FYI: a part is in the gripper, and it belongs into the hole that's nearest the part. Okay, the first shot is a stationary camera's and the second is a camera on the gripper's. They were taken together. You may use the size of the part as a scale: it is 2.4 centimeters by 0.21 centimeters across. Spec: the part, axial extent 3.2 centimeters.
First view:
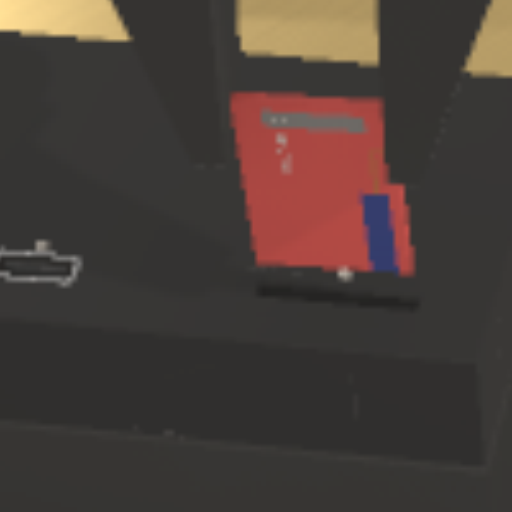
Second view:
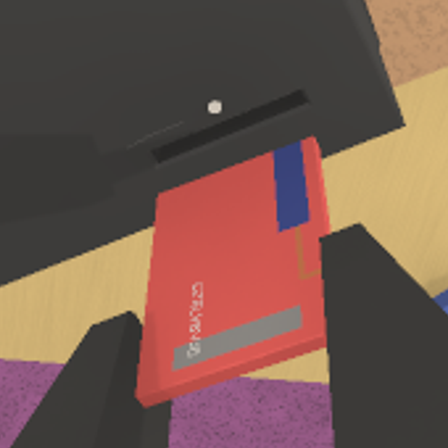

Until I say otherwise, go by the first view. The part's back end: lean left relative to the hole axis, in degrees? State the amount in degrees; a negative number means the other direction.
2
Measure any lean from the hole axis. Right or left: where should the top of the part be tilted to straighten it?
right
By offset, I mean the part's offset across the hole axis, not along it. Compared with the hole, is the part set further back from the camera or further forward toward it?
Further forward
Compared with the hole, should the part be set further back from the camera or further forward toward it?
Further back
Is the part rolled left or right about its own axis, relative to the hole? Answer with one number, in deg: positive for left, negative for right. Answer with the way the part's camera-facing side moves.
0
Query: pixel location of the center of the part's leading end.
(335, 264)
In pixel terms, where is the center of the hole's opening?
(338, 295)
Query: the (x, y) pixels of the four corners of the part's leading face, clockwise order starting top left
(259, 255), (413, 265), (410, 274), (256, 263)
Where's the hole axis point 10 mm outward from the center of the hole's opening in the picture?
(332, 246)
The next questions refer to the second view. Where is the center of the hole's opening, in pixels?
(228, 129)
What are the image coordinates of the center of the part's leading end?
(237, 169)
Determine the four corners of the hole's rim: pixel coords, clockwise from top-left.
(150, 153), (301, 92), (308, 105), (158, 165)
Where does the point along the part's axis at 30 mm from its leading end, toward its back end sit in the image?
(239, 354)
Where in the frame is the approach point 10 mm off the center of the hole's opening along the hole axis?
(230, 175)
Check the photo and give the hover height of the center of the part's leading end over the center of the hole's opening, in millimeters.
7.7 mm
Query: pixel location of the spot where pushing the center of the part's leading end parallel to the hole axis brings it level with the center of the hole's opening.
(235, 135)
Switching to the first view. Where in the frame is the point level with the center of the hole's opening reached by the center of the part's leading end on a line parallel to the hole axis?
(339, 301)
